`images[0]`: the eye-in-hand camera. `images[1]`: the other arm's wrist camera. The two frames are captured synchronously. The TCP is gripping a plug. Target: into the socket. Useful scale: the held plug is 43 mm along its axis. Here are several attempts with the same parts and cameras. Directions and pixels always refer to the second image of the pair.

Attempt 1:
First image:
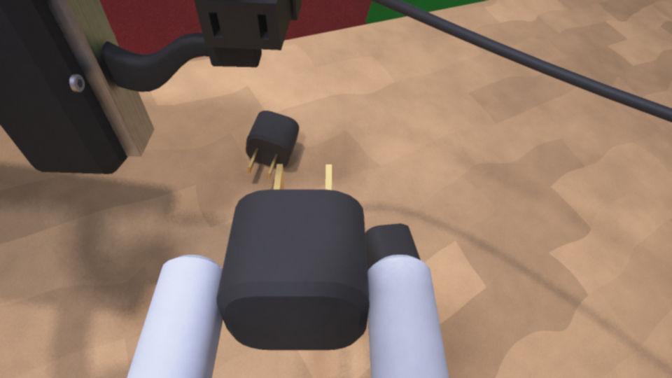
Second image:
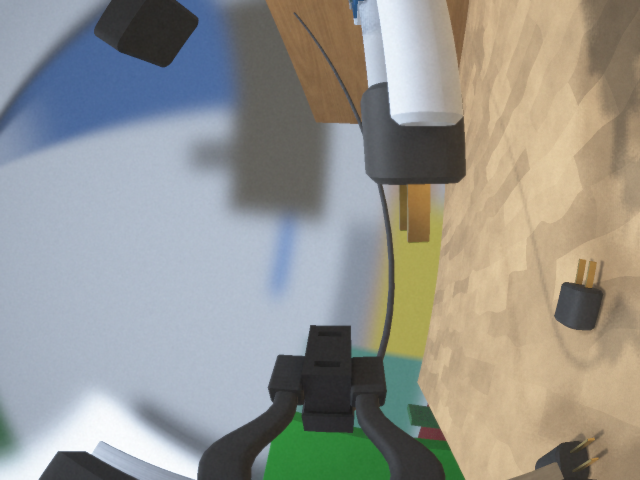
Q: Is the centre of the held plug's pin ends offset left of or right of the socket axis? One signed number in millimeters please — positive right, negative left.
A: 23
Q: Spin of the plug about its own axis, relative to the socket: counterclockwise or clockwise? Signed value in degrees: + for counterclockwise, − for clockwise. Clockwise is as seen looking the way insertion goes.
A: 0
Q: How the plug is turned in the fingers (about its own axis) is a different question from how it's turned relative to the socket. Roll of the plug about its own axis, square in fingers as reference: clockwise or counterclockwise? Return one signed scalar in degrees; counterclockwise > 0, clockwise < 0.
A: 0
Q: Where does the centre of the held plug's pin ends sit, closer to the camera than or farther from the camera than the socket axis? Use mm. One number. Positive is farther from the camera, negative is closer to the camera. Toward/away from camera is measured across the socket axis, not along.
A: 22
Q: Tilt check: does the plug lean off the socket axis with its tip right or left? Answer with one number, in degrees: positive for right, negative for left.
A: 3

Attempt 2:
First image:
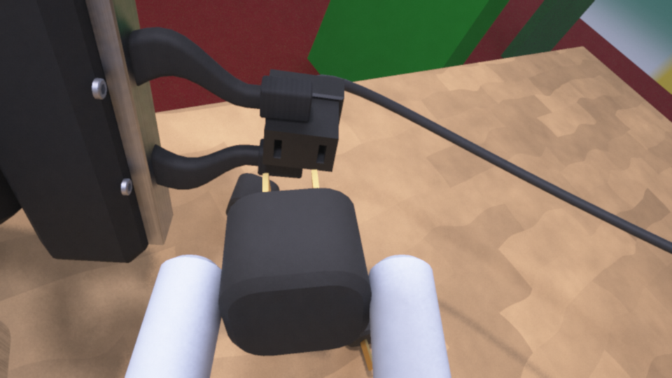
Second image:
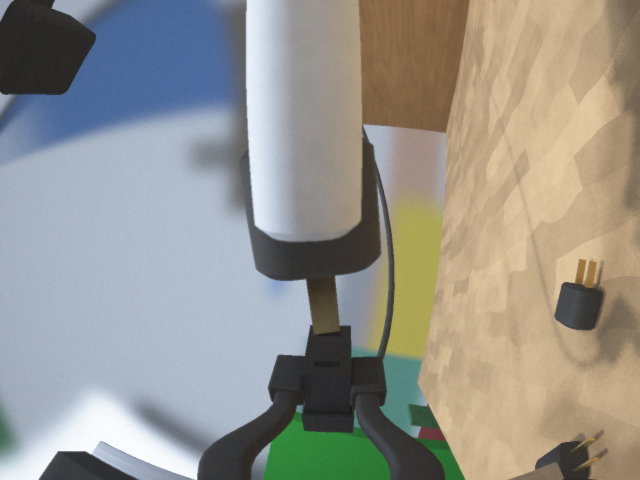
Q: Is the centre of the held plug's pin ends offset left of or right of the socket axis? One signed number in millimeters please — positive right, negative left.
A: -1
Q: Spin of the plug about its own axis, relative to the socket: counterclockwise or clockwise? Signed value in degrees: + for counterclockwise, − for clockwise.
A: 9
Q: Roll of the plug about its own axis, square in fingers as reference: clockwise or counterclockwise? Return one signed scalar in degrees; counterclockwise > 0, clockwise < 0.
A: 0
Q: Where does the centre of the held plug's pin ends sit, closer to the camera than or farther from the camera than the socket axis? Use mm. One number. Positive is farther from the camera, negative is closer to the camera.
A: -2
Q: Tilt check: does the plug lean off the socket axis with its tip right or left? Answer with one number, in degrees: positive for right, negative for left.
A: 4

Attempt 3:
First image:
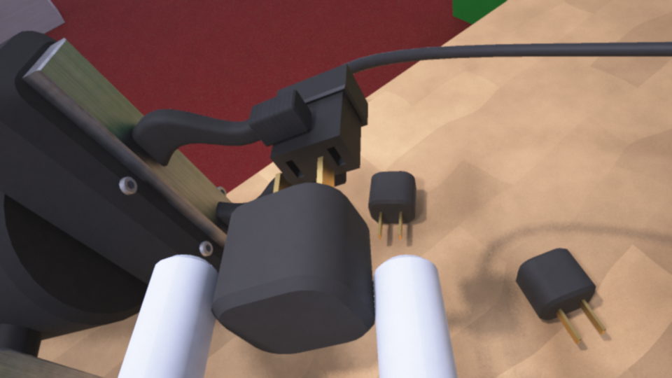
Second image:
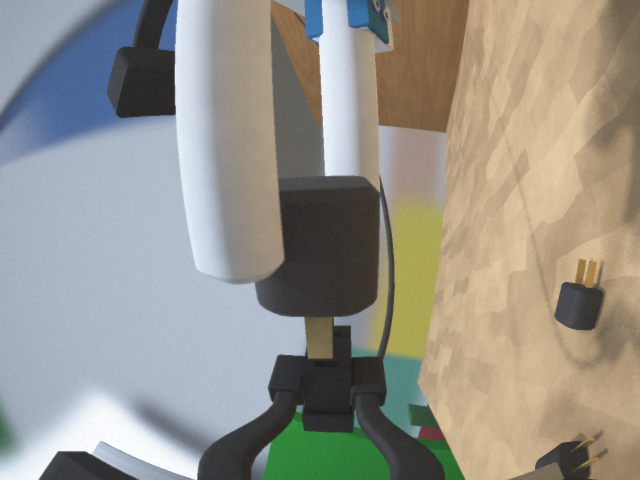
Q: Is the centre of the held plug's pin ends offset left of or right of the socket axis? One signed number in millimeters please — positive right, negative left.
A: -2
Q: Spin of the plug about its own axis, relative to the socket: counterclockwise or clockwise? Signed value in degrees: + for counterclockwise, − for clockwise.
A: 1
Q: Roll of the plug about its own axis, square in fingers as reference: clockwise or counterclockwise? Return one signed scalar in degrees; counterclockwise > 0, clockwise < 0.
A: 27
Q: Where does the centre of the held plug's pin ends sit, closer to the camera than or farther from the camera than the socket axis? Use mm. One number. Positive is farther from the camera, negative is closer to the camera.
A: -2
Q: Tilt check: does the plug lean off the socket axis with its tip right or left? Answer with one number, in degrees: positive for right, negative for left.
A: 0

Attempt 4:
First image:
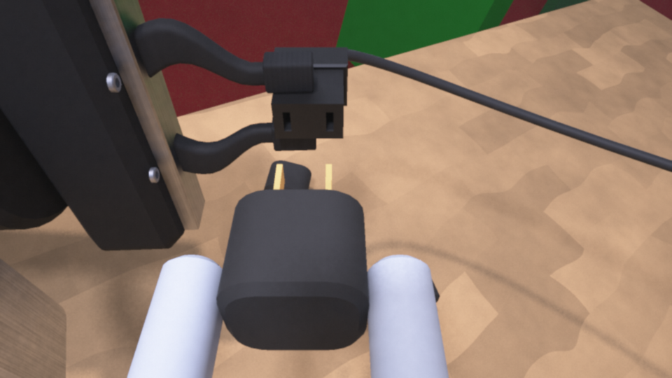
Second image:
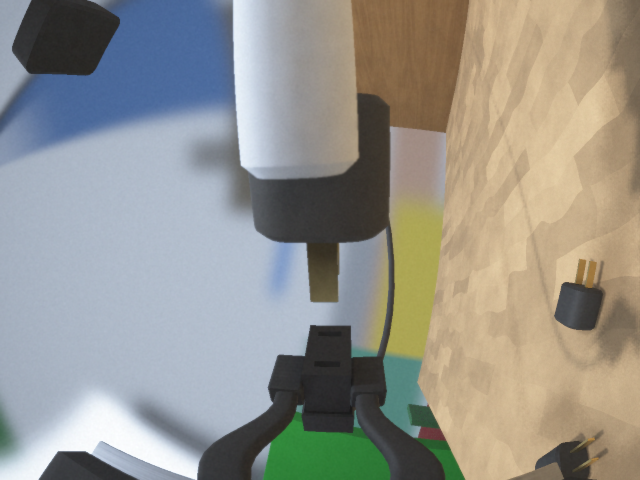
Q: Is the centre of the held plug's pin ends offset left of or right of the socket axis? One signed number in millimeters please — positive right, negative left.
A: 0
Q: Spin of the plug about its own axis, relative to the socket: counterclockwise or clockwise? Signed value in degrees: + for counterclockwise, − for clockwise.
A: 0
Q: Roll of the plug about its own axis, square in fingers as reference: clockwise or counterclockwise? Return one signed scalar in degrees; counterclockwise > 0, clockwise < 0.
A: 0
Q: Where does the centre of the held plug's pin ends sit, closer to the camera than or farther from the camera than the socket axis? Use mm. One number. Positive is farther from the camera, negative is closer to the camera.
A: 0
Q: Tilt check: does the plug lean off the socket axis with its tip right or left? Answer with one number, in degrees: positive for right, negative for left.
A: 0

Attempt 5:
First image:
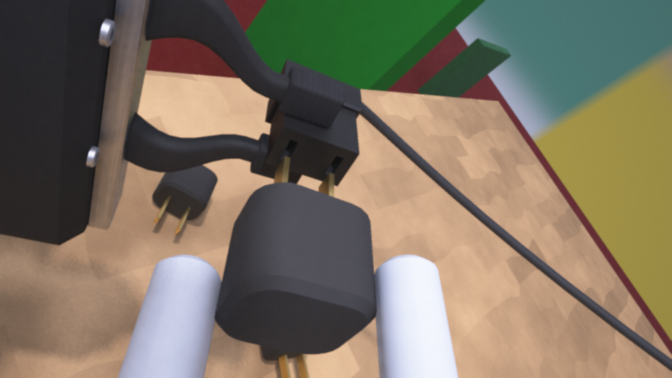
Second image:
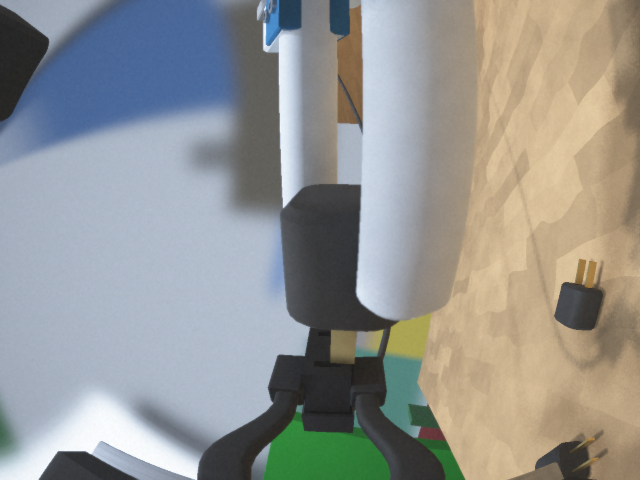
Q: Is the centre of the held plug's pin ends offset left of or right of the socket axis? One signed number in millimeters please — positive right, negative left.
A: 4
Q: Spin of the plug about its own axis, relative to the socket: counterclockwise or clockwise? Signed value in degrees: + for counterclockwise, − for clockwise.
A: -2
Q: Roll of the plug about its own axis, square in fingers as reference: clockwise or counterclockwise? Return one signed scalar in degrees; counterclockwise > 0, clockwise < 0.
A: -28
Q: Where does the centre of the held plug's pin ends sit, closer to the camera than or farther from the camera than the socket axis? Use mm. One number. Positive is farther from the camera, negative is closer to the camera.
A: 0
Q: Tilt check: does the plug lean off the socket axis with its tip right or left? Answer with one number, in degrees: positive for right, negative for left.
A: -2
